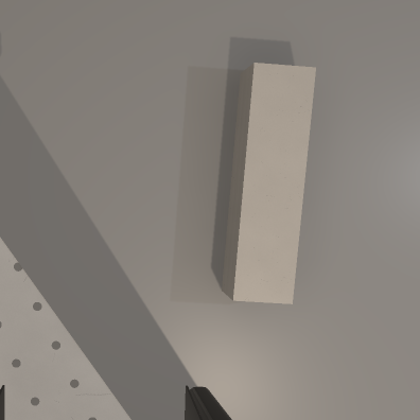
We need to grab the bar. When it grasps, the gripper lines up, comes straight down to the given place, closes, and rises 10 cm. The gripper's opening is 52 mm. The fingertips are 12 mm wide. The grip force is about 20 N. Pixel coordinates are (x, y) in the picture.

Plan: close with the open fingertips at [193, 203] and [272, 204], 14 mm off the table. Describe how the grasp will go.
A finger hits the bar on the way in.
